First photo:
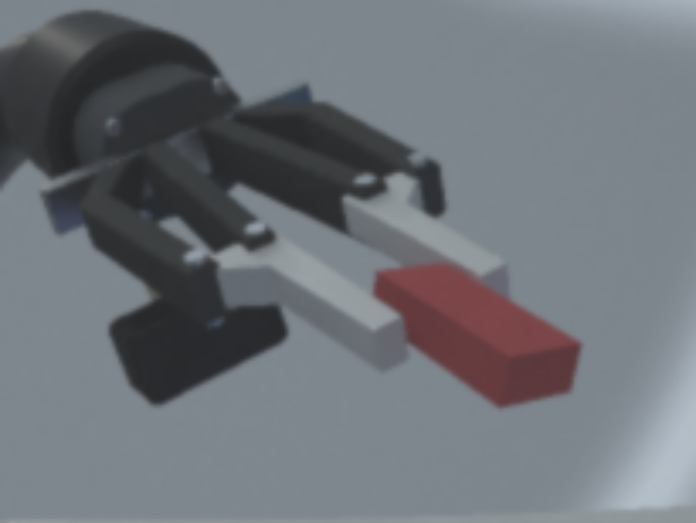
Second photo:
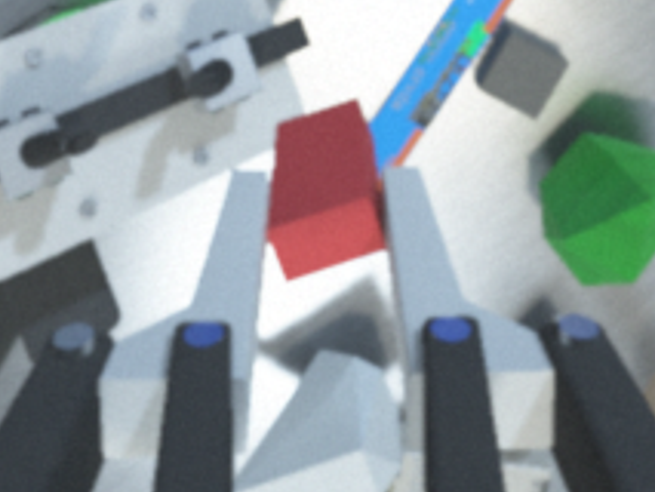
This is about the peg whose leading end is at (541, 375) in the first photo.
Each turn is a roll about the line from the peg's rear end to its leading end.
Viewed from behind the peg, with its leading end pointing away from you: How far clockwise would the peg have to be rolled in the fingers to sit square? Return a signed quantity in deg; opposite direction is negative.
19
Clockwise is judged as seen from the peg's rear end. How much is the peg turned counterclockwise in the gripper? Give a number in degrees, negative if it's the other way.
19
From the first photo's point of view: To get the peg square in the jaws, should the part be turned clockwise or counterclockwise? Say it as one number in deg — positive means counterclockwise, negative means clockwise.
19
